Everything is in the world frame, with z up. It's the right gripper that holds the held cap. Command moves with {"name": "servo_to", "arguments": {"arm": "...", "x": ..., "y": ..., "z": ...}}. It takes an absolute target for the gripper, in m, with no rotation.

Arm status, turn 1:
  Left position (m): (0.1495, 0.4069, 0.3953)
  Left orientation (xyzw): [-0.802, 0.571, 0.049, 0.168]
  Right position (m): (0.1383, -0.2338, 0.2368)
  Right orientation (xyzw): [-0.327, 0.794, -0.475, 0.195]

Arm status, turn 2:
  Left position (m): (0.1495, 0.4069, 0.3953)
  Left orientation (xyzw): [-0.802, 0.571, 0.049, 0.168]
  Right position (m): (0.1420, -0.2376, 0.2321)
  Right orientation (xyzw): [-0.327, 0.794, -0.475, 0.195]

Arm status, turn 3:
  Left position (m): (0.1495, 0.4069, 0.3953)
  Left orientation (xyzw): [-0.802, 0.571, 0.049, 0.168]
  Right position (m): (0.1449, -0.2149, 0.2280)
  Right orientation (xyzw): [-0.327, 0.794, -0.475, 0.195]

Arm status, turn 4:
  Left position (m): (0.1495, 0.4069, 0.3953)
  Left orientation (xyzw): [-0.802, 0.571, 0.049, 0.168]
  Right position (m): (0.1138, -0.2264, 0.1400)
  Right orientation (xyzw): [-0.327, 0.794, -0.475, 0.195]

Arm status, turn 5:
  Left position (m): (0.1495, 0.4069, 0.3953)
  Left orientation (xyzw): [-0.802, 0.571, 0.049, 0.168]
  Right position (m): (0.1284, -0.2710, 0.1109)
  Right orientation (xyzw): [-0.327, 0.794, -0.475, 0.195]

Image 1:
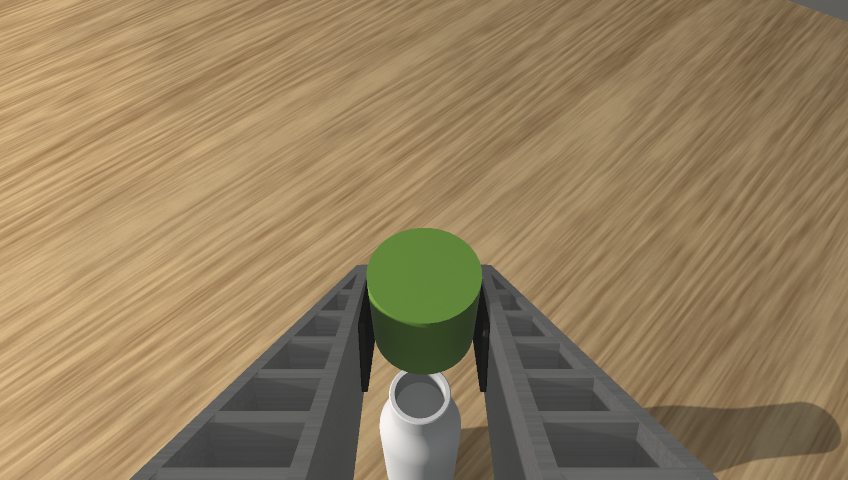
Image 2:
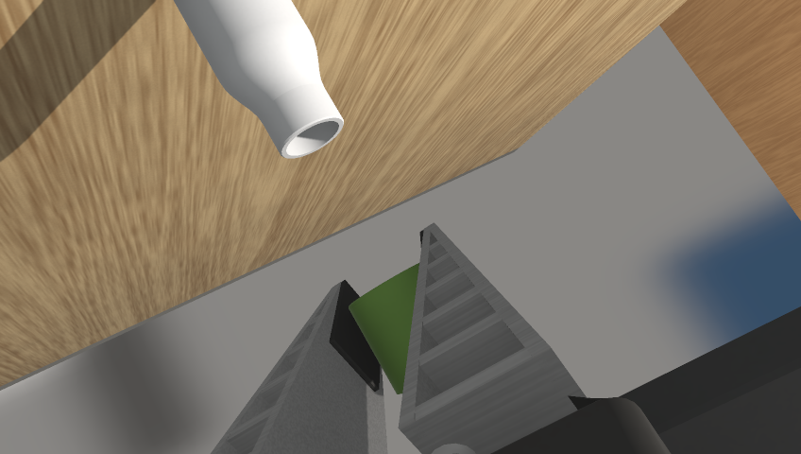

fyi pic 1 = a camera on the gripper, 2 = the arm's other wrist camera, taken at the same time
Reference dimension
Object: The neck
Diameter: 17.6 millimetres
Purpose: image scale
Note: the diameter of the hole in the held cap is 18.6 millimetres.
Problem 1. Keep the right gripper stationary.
{"name": "servo_to", "arguments": {"arm": "right", "x": 0.1284, "y": -0.2710, "z": 0.1109}}

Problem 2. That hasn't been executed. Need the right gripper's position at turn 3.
(0.1449, -0.2149, 0.2280)

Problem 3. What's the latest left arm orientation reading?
[-0.802, 0.571, 0.049, 0.168]
